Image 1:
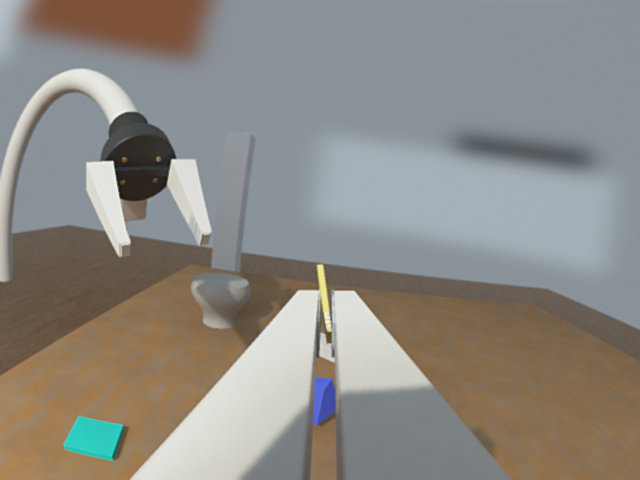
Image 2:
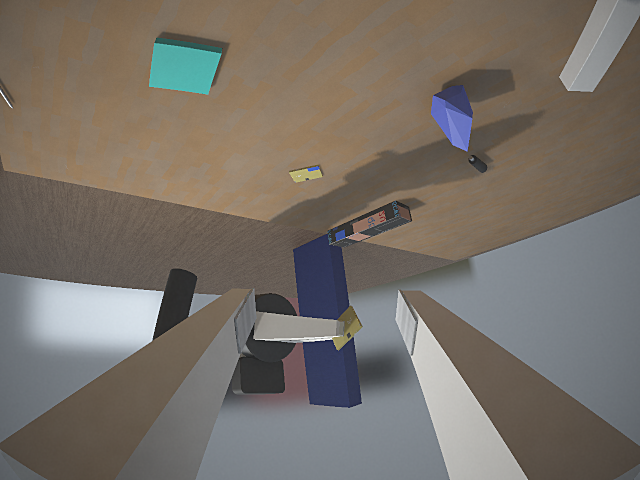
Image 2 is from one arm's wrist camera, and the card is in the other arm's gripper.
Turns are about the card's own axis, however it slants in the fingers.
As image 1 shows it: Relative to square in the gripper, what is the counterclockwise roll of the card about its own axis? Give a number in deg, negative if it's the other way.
8
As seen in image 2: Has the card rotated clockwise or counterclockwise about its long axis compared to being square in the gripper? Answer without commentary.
clockwise
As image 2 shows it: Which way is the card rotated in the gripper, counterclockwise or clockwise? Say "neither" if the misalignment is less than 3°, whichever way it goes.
clockwise
